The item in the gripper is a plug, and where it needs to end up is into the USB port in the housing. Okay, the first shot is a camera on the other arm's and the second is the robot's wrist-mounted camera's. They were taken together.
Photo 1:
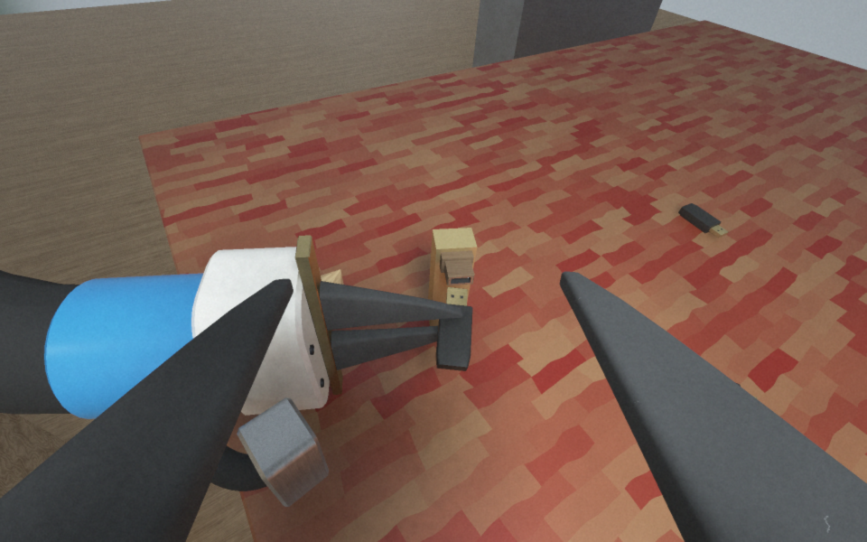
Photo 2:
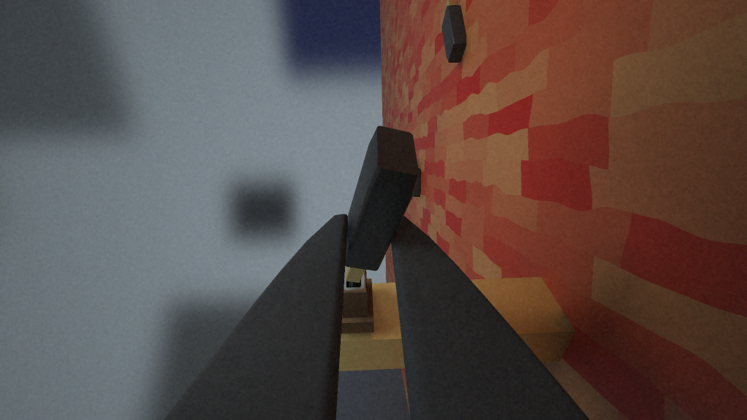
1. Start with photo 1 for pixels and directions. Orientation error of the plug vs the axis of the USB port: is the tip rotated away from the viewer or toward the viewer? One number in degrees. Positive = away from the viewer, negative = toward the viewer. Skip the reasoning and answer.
-12

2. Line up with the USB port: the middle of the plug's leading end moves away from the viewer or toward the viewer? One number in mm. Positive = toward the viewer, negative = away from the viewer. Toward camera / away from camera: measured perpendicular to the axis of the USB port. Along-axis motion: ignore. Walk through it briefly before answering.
Photo 1: tip at (457,289), USB port at (460,280)
Photo 2: tip at (353,266), USB port at (353,273)
Let g be the gap along the axis, d the offset away from photo 1's camera, and s the offset to the right in photo 1
s ≈ -3.3 mm
In photo 1 it looks 4.8 mm out along the axis: 0.77 g + 0.64 d + 0.01 s = 4.8
In photo 2 it looks 0.0 mm across the axis (right is positive): 0.98 d - 0.19 s = 0.0
Solving: g = 6.8 mm, d = -0.6 mm
So: -0.6

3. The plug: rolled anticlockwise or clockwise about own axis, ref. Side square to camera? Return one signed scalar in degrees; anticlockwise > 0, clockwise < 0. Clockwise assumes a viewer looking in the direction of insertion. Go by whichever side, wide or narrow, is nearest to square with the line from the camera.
-5

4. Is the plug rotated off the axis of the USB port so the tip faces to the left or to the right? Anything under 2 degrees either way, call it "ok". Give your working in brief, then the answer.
Tip at (457,289)
30 mm back along its center line: (454,337)
If it were straight, that would be at (466,331)
The difference has a component of 13.7 px to the left
At about 1.8 px/mm, that's 13.7 / 1.8 = 7.6 mm
Its rear end leans asin(7.6 / 30) = 15° that way, so its tip points to the right
So: Right
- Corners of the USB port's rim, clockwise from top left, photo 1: (451,278), (471,277), (470,282), (450,283)
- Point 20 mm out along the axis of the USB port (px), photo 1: (466,306)
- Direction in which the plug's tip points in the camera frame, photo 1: [0.09, -0.88, 0.47]
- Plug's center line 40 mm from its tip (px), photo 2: (387,173)
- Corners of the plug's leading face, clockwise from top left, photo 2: (347,250), (360,252), (359,283), (345,281)
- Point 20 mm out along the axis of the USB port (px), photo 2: (350,227)
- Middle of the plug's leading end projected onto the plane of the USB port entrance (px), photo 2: (354,280)
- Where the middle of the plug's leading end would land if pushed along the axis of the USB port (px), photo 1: (455,281)

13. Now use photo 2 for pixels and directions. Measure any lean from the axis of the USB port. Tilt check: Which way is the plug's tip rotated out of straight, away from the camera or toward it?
The tip is rotated 13° away from the camera.

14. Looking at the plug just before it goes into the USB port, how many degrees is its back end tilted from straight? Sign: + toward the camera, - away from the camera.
+13°

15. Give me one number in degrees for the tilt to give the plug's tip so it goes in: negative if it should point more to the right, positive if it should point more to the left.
-14°

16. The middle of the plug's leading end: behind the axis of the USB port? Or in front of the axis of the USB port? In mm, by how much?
In front, 3.3 mm

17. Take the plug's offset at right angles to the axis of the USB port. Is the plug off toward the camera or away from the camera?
toward the camera
